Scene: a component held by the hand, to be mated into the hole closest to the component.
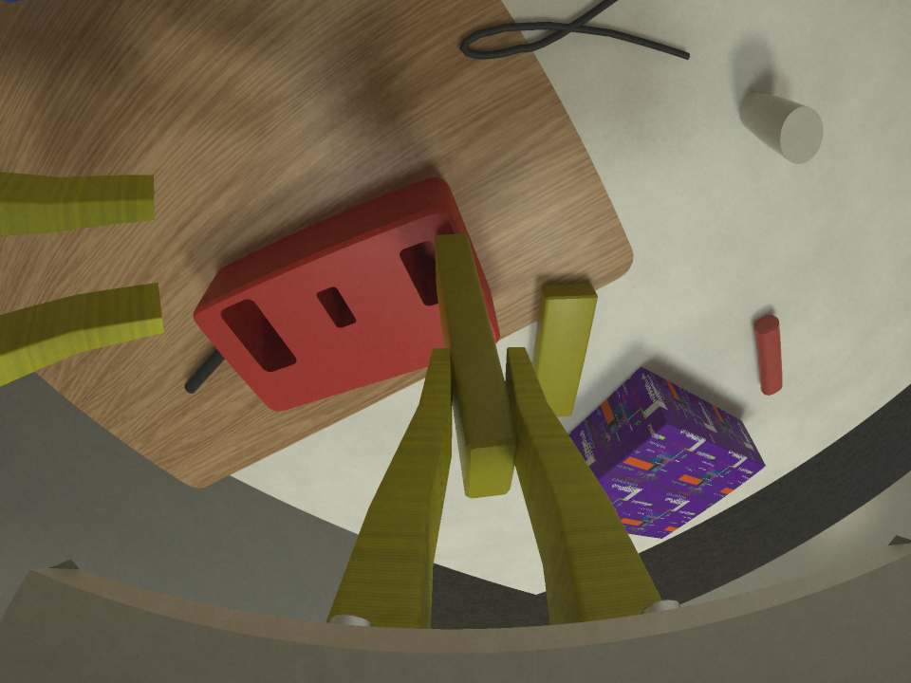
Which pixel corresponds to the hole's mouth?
(428,274)
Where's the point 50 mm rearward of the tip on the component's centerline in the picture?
(470,365)
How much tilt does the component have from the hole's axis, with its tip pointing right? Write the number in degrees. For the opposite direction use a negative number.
-3
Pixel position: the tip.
(451,263)
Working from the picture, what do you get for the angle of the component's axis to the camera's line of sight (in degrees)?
35 deg
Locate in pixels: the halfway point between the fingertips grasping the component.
(478,374)
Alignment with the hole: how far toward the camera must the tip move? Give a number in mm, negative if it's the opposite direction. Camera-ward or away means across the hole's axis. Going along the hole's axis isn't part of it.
-5.8
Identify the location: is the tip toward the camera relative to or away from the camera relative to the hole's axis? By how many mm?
toward, 5.8 mm
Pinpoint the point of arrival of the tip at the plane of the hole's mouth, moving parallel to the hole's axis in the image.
(451,259)
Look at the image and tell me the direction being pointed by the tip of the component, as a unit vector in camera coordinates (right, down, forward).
[-0.11, -0.69, 0.71]
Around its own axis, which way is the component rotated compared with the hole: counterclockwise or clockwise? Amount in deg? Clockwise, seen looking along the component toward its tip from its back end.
clockwise, 19 deg
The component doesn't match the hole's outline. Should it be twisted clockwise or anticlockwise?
anticlockwise
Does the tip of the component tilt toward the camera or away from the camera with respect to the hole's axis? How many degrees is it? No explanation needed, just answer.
toward, 4 deg
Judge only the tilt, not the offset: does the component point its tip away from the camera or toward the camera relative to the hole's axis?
toward
